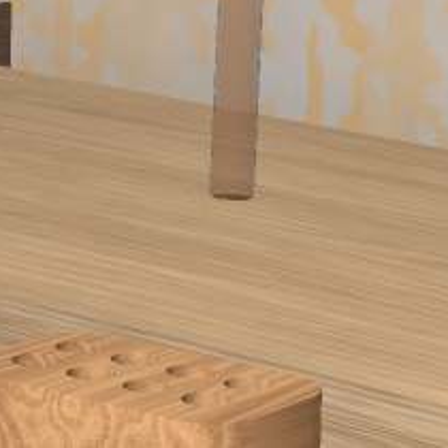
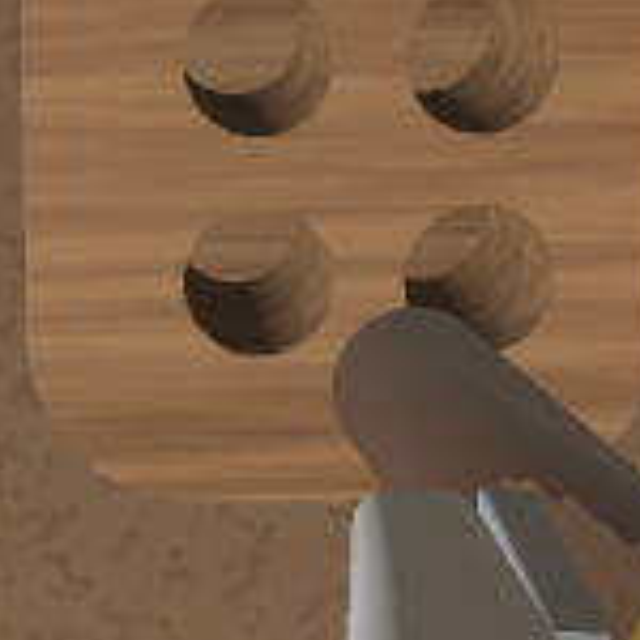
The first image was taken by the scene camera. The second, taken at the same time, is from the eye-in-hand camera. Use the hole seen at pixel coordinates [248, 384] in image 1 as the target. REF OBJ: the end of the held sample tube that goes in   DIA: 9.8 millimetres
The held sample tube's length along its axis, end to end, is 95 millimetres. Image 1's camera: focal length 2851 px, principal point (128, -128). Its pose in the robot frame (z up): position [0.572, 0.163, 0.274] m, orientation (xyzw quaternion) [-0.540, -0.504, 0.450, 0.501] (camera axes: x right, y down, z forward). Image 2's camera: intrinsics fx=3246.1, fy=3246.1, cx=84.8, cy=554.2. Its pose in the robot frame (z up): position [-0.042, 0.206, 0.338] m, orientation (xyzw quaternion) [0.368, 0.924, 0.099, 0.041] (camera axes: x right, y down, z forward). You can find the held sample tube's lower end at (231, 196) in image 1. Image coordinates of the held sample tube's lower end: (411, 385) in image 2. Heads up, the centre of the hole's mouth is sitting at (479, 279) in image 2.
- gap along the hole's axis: 43.6 mm
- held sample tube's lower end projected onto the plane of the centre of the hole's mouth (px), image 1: (226, 393)
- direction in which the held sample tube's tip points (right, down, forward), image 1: [-0.04, 1.00, 0.05]
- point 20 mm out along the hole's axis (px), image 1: (250, 295)
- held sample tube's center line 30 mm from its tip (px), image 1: (237, 59)
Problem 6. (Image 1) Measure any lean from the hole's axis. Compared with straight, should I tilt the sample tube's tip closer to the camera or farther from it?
Farther from the camera.
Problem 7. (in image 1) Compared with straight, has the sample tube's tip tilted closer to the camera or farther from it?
Closer to the camera.
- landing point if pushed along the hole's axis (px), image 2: (354, 289)
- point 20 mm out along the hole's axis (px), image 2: (513, 318)
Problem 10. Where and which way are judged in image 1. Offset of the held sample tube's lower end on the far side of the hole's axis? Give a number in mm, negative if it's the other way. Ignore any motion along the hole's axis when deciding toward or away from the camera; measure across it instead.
-7.8
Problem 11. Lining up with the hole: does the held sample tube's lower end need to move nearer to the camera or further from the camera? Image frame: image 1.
further
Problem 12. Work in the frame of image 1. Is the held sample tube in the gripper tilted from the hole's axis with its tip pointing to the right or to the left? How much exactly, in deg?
left, 1 deg
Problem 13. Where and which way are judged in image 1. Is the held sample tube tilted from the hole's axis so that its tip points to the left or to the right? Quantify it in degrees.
left, 1 deg
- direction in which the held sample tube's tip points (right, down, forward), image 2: [-0.05, -0.21, 0.98]
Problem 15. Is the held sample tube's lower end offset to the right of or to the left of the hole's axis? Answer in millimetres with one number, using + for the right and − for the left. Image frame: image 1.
-4.7
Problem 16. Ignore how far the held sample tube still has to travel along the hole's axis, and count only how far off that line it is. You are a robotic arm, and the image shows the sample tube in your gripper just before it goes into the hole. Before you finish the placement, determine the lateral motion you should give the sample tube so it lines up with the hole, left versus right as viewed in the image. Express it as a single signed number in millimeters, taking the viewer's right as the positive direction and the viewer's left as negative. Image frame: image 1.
+4.7 mm
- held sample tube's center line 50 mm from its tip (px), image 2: (573, 559)
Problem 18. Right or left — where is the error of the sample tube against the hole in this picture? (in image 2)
Left
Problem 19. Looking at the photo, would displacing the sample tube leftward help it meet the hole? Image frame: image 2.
No
